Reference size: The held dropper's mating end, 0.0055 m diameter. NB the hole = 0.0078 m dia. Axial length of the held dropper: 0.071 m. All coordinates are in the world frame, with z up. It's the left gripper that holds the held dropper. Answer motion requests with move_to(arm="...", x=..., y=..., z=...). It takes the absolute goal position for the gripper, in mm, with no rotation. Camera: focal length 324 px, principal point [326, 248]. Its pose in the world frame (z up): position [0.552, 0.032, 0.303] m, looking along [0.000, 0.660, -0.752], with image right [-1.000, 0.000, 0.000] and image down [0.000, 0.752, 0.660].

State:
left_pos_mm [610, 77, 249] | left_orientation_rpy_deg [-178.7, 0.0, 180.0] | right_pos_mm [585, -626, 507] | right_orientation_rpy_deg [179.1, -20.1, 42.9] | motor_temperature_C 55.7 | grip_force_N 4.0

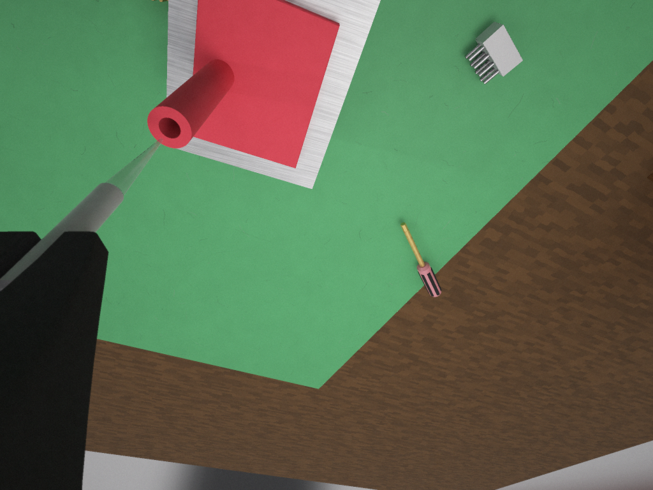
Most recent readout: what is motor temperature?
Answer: 55.7 C
